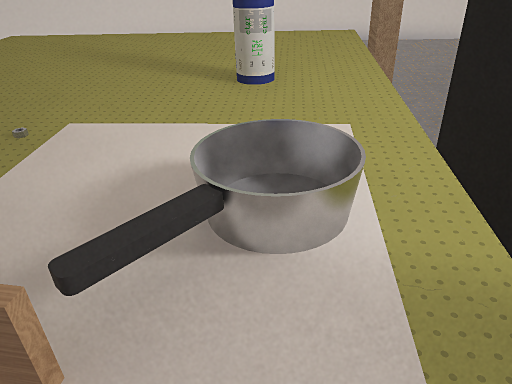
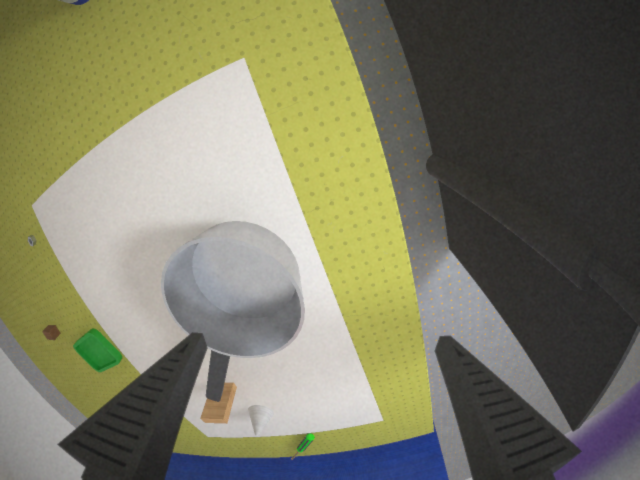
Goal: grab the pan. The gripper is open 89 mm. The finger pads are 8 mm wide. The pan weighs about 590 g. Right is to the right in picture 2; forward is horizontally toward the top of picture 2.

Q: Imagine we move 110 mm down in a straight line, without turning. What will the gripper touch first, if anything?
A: Nothing
